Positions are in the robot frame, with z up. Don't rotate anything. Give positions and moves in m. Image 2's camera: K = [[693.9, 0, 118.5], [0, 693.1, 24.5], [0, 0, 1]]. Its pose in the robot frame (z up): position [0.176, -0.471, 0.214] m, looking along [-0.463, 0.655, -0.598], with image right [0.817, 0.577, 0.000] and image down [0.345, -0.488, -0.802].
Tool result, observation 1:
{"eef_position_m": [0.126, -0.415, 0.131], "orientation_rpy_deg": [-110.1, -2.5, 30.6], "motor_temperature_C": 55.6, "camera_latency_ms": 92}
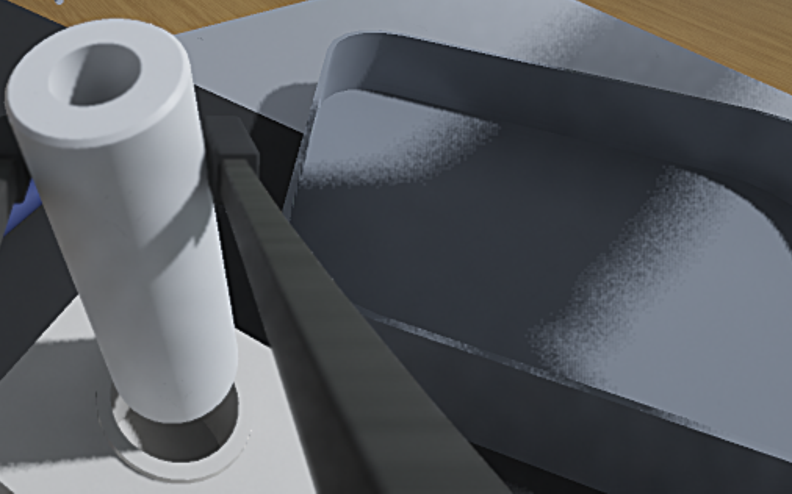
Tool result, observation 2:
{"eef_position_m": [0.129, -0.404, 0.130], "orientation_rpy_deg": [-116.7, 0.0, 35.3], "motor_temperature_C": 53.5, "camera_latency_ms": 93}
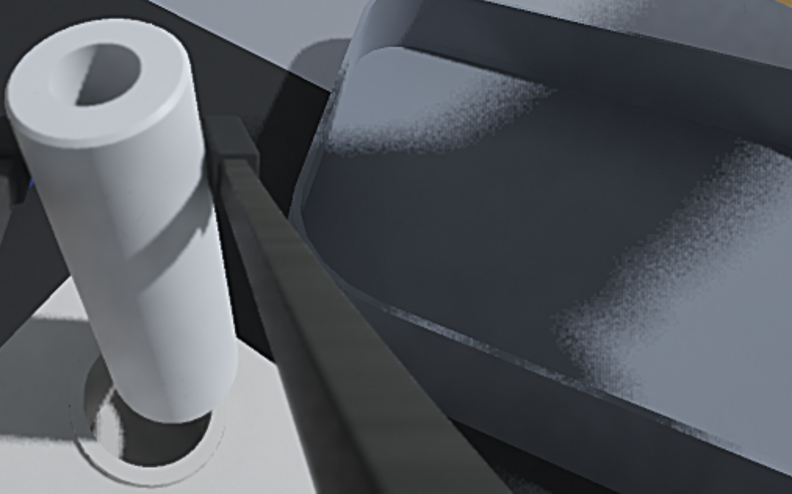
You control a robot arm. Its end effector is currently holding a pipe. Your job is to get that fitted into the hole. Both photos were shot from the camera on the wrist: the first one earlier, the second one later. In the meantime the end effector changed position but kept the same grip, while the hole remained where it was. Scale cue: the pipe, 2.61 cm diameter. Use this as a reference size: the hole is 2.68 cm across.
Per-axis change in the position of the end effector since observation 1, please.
[0.003, 0.011, -0.001]
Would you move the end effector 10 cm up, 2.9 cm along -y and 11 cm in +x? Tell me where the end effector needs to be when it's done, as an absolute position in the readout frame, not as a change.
[0.239, -0.433, 0.230]
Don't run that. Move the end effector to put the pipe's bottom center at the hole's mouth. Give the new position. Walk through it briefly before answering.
Now at [0.129, -0.404, 0.130]
Move by [-0.002, -0.005, -0.010]
x: 0.129 - 0.002 = 0.127
y: -0.404 - 0.005 = -0.409
z: 0.130 - 0.010 = 0.120
So: [0.127, -0.409, 0.120]
